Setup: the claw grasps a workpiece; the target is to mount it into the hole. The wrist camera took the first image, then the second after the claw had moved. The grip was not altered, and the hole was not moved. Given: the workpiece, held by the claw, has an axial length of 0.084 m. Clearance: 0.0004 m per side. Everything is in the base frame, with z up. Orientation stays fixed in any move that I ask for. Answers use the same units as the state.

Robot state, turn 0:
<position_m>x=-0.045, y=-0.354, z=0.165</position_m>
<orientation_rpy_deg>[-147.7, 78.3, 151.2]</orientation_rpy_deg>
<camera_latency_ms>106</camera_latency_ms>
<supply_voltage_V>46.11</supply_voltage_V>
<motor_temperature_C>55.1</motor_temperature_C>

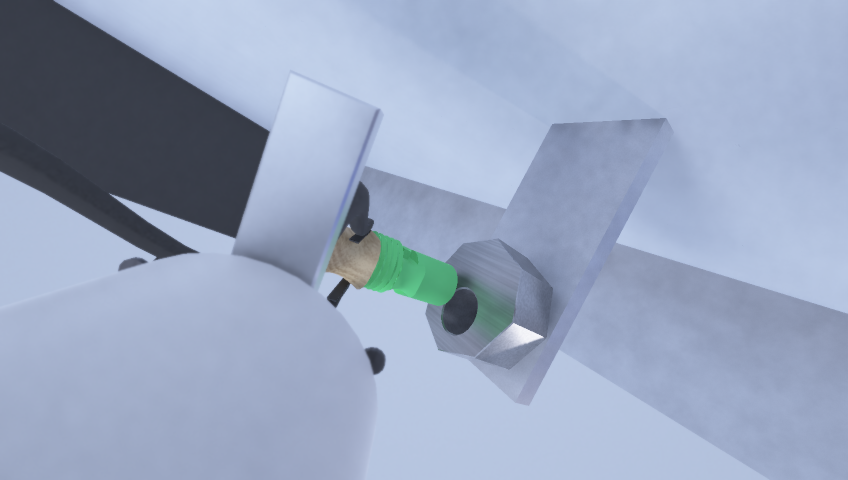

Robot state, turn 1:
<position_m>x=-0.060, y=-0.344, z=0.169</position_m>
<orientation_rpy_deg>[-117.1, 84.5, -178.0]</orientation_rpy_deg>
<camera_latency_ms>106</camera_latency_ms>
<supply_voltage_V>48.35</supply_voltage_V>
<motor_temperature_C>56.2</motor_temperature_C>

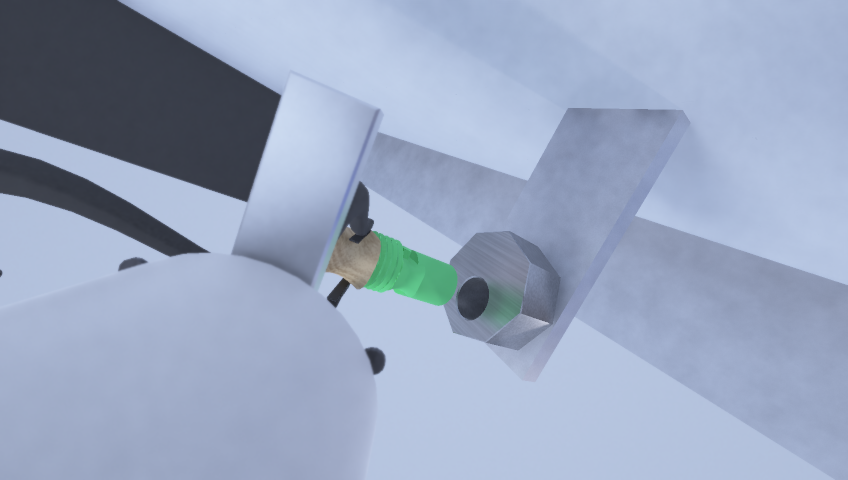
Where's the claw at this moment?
x=-0.060, y=-0.344, z=0.169
